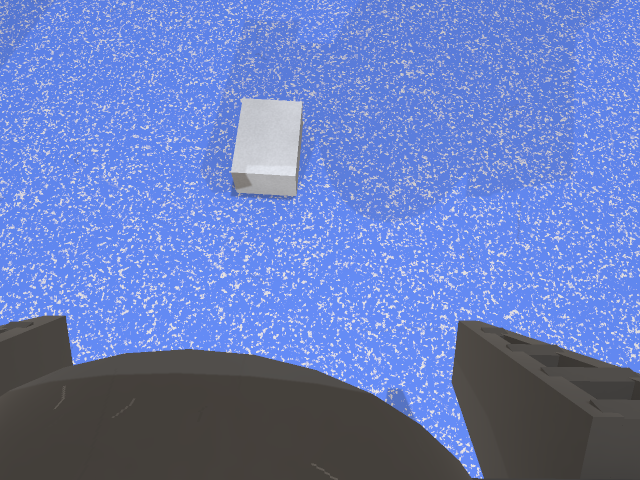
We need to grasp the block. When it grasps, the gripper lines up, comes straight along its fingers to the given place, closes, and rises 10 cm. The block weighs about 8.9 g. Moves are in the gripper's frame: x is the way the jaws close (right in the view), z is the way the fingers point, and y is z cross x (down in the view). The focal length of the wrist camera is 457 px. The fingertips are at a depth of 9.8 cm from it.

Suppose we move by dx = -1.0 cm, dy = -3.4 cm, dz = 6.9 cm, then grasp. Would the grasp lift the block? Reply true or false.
false
